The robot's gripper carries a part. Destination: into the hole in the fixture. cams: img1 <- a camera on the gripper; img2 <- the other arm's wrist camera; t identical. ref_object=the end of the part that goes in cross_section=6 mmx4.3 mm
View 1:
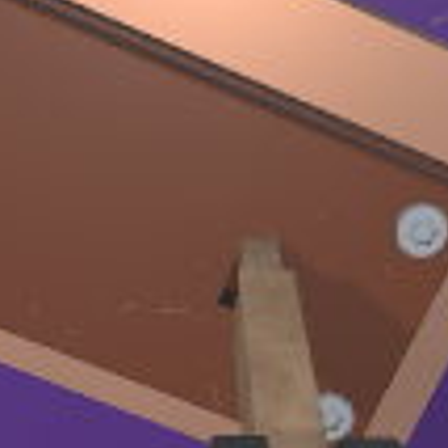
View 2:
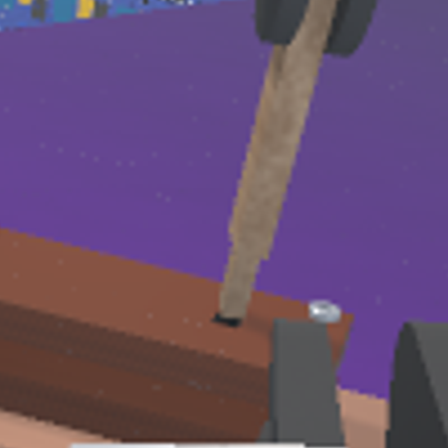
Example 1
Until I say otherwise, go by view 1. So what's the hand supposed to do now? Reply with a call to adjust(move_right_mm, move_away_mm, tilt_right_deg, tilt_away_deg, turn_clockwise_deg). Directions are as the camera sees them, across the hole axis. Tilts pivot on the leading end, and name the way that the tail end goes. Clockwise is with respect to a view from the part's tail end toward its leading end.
adjust(-1.5, 2.9, 0, -8, 21)
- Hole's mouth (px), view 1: [247, 285]
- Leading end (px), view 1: [257, 261]
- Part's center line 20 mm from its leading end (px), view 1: [267, 337]
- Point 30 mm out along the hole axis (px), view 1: [258, 372]
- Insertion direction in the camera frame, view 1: [0.04, -0.45, 0.89]
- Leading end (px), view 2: [231, 310]
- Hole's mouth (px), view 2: [228, 319]
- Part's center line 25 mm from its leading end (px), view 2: [262, 187]
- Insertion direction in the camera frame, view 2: [-0.18, 0.89, 0.42]
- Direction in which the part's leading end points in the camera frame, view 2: [-0.22, 0.82, 0.53]
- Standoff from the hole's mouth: 1 mm
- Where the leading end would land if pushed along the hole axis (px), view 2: [230, 313]
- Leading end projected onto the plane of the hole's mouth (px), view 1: [257, 259]
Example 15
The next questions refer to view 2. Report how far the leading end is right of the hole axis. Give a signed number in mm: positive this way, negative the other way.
0
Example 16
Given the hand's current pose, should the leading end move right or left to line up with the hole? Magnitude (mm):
0 mm
